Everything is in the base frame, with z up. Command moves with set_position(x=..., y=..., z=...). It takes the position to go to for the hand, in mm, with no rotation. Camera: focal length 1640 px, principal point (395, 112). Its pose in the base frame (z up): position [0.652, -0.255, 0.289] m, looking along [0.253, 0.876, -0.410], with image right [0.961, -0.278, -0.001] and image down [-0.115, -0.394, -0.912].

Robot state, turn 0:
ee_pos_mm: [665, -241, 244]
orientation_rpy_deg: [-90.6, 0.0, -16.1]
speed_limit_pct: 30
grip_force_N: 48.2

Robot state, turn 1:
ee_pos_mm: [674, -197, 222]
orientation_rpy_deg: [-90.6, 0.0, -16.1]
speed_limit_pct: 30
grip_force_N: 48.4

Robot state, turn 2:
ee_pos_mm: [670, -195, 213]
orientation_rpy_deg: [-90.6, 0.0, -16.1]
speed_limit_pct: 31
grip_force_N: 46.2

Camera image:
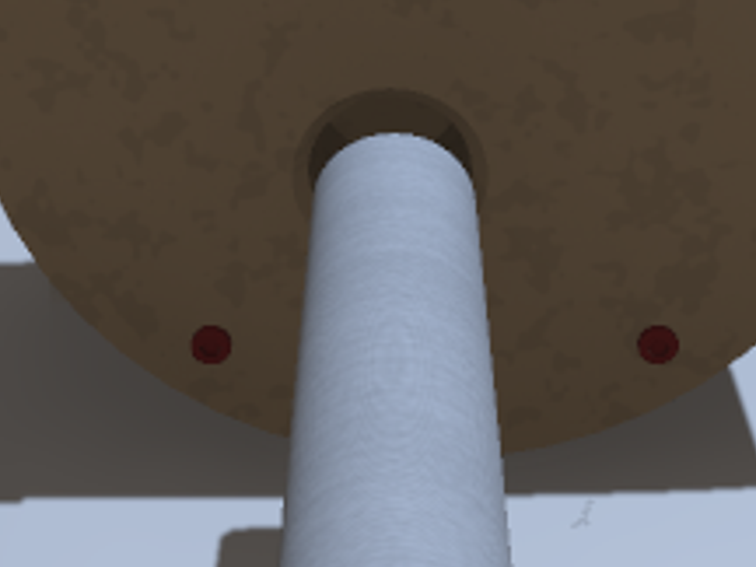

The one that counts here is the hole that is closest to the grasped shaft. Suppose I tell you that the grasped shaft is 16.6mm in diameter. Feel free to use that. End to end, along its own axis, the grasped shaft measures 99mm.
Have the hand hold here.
set_position(x=670, y=-195, z=213)
